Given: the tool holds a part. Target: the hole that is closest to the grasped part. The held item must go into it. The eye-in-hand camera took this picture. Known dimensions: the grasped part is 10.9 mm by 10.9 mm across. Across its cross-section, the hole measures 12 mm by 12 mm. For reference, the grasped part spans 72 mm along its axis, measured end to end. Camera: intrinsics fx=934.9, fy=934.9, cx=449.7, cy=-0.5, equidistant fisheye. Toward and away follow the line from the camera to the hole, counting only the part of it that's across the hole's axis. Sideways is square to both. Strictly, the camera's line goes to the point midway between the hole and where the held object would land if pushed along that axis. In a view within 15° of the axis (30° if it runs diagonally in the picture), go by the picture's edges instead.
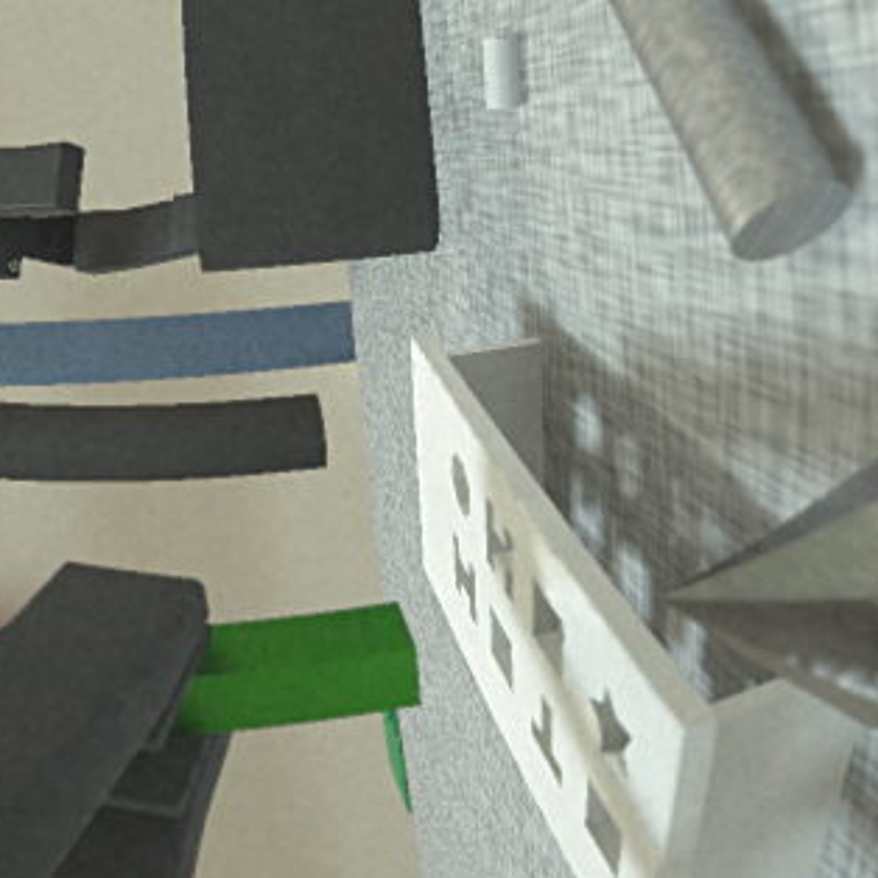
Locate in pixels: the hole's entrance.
(547, 631)

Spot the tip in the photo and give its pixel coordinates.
(409, 652)

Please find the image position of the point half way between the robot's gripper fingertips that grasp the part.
(149, 652)

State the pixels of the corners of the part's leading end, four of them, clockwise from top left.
(398, 600), (417, 648), (421, 705), (403, 656)

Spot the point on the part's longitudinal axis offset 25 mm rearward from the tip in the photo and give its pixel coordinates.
(223, 677)

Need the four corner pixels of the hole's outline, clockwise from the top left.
(533, 576), (564, 624), (562, 686), (533, 636)

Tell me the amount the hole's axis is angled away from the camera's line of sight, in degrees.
74 degrees

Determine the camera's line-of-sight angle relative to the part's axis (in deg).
82 degrees

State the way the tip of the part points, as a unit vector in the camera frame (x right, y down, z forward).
[0.96, -0.05, 0.26]

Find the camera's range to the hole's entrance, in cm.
13.8 cm

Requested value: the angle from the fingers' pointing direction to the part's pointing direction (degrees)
71 degrees

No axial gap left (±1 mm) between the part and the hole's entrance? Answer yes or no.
No

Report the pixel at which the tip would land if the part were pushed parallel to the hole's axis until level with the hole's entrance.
(544, 624)

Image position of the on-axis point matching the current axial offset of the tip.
(412, 659)

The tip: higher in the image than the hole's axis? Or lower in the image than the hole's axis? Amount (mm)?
Higher, 1.0 mm

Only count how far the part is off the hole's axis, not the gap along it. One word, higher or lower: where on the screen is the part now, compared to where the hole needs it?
higher

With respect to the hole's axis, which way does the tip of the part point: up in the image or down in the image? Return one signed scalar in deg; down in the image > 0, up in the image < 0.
0

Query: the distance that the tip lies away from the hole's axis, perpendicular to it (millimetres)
1.5 mm
